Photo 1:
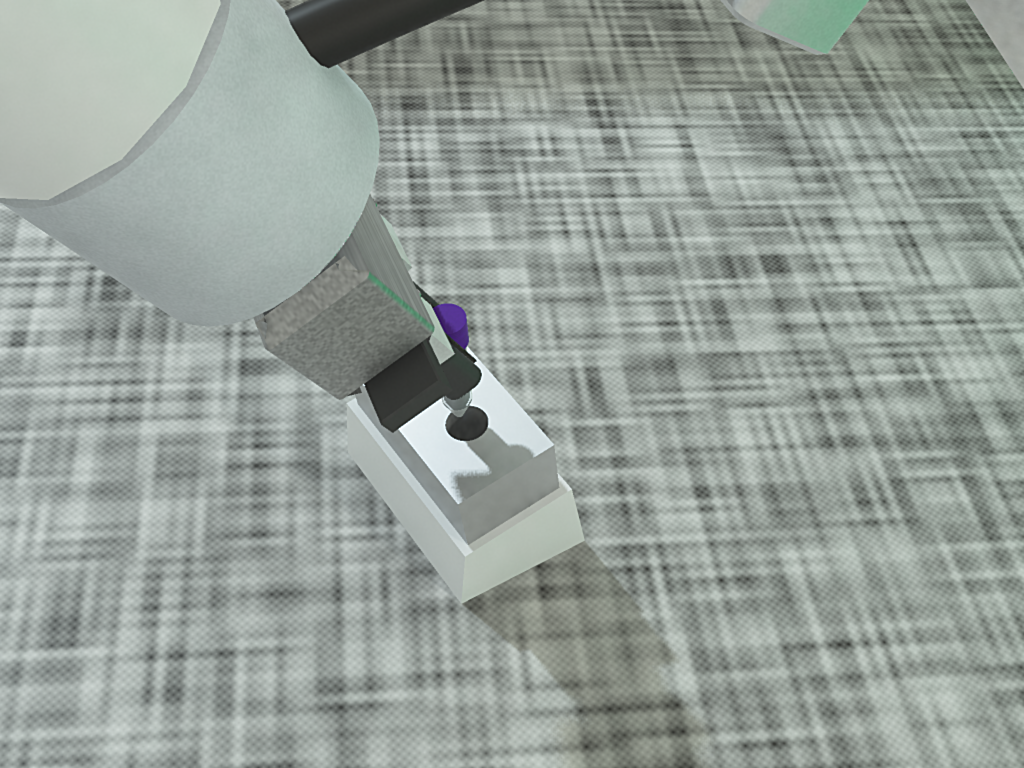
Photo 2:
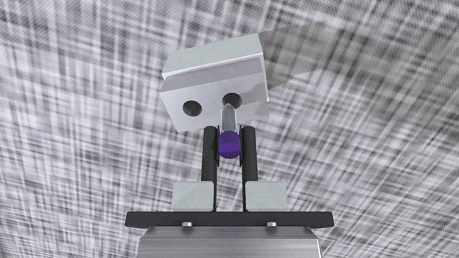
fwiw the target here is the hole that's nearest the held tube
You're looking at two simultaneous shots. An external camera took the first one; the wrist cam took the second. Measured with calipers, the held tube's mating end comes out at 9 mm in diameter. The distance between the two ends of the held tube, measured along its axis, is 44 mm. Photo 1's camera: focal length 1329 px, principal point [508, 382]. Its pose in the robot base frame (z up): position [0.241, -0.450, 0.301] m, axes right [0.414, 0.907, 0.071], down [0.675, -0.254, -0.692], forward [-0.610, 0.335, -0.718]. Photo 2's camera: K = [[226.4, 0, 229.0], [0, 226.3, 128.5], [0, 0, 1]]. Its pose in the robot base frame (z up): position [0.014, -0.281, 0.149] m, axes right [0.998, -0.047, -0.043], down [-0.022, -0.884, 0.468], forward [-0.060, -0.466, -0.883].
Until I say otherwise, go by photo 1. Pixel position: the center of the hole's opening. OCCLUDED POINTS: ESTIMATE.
[466, 423]
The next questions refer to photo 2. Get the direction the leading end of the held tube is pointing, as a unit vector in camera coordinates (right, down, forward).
[-0.02, -0.60, 0.80]
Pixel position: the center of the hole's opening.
[232, 101]
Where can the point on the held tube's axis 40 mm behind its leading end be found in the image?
[229, 146]
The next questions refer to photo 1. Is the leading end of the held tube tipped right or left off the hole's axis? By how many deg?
left, 2.6°
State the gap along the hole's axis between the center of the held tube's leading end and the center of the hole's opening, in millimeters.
2 mm
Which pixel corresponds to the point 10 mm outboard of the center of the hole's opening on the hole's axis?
[462, 402]
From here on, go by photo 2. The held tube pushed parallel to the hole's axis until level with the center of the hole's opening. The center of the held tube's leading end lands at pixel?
[228, 102]
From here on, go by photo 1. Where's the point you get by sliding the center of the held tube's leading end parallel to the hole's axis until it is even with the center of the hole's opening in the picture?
[460, 418]
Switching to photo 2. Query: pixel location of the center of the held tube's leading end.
[228, 104]
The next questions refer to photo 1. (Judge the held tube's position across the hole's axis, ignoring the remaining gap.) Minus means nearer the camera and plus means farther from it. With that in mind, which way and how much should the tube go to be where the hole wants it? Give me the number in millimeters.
-2 mm
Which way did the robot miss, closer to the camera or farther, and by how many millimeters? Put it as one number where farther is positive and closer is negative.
+2 mm
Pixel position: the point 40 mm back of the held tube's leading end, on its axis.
[447, 327]
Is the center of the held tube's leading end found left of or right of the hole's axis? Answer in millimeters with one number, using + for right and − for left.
-2
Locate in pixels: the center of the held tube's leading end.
[459, 414]
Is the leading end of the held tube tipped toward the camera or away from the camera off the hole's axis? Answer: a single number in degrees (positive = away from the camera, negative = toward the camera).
0.8
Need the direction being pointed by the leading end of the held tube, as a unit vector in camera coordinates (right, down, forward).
[0.05, 0.60, 0.80]
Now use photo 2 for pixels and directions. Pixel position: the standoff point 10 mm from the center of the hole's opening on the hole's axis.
[232, 110]
